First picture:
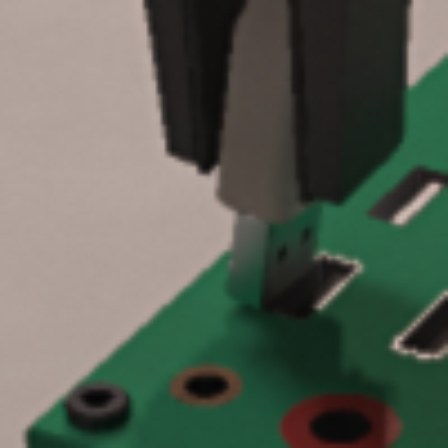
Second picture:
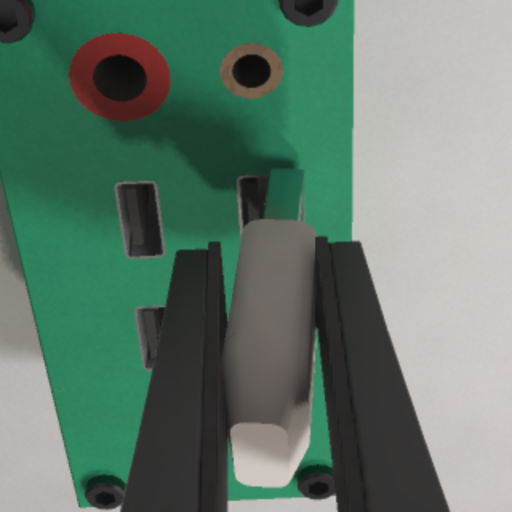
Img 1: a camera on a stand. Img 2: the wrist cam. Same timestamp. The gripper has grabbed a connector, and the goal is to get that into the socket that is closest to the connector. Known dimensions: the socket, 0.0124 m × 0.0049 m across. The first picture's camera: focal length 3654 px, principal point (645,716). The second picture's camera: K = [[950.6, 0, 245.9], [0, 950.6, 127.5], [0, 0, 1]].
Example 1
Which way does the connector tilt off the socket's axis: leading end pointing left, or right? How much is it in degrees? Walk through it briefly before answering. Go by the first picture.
Leading end at (270,281)
20 mm back along its center line: (290,121)
If it were straight, that would be at (263,119)
The difference has a component of 27.5 px right
At about 9.51 px/mm, that's 27.5 / 9.51 = 2.9 mm
Its rear end leans asin(2.9 / 20) = 8° that way, so its leading end points left
So: left, 8°
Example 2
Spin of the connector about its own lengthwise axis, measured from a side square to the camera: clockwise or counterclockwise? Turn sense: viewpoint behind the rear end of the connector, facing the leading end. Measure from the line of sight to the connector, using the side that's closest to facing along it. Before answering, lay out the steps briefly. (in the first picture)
Across its leading end, its midline runs from (252,274) to (288,289)
Square to the camera, that would run from (249,278) to (290,284)
So it's rolled about 27° clockwise
So: clockwise
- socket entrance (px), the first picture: (312,287)
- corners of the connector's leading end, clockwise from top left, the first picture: (224,296), (280,252), (315,266), (259,312)
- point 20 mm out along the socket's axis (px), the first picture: (306,125)
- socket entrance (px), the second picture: (259,214)
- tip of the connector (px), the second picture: (288,202)
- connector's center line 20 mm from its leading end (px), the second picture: (276,316)
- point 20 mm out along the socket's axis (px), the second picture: (264,319)
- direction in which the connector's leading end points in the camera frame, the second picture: [0.11, -0.60, 0.79]
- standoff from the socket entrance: 0.8 mm
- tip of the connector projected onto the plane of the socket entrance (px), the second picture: (288,199)
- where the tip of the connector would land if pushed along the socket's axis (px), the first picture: (270,288)
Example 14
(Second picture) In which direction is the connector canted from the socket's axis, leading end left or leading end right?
right
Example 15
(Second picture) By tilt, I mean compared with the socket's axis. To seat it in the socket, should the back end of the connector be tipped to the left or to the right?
right
